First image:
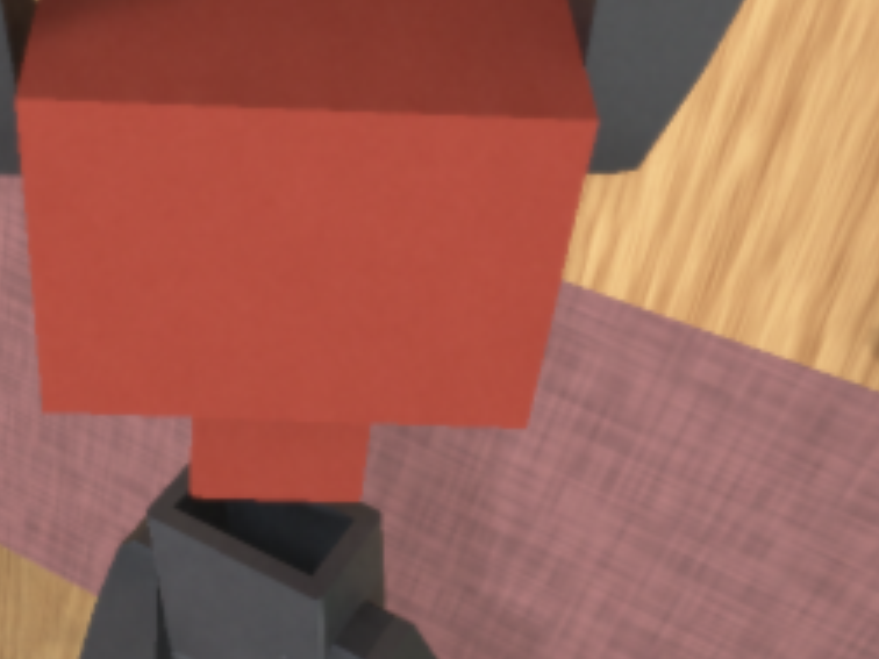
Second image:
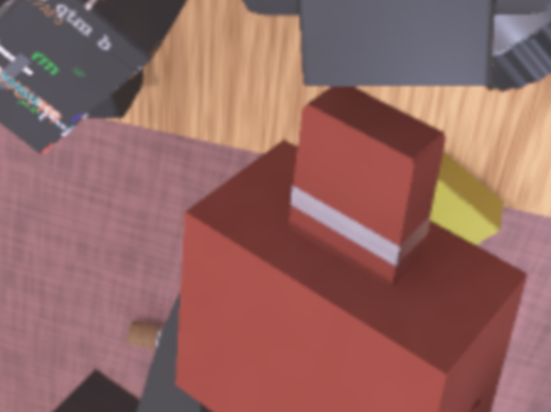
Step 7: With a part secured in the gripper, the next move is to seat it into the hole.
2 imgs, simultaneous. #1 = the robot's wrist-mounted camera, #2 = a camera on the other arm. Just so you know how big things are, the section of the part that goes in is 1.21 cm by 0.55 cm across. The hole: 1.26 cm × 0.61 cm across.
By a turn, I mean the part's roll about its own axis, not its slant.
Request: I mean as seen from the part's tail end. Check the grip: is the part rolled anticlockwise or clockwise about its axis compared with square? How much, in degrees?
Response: 0°

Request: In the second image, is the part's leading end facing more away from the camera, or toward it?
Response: Toward

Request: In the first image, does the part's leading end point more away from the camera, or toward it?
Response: Away
